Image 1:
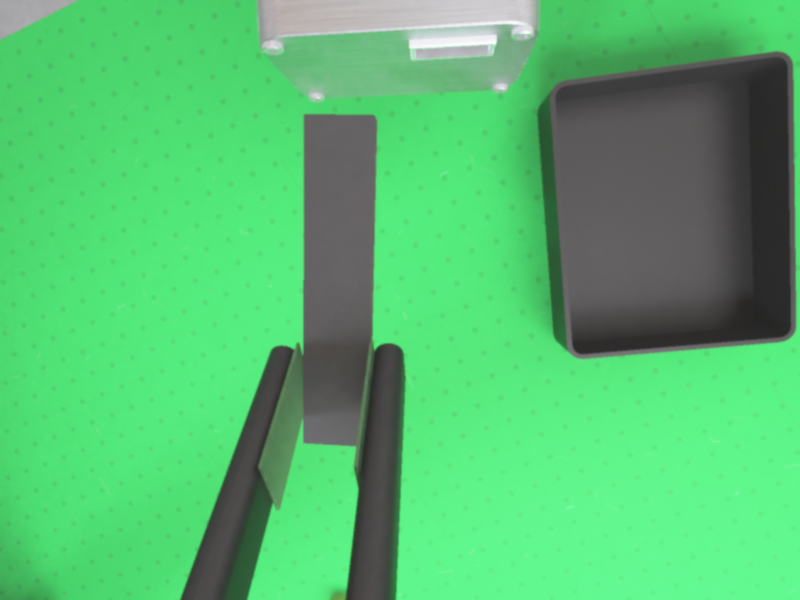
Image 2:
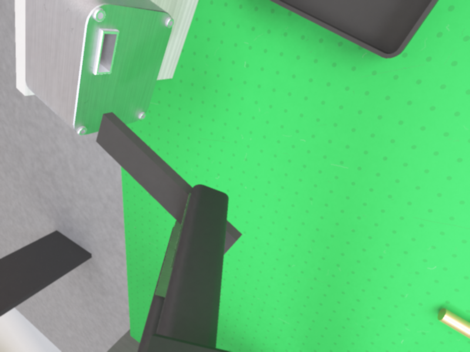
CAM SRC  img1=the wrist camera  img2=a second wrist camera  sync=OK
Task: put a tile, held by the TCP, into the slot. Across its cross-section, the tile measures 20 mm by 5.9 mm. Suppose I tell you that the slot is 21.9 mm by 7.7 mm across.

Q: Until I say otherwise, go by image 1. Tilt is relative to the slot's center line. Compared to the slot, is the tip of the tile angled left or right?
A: Right.

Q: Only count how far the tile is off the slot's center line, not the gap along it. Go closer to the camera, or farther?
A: Farther.
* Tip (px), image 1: (341, 116)
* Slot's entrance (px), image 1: (452, 52)
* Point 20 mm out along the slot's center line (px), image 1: (452, 122)
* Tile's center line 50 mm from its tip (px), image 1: (339, 292)
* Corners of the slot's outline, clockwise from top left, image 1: (414, 49), (490, 44), (488, 55), (415, 59)
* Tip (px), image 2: (103, 126)
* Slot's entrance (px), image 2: (107, 53)
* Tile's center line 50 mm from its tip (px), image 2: (165, 186)
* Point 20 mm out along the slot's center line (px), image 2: (132, 74)
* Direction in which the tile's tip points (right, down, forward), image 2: [-0.73, -0.66, 0.16]
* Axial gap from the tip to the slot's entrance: 19.7 mm
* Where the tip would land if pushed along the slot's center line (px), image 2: (80, 106)
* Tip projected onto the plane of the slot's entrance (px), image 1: (338, 42)
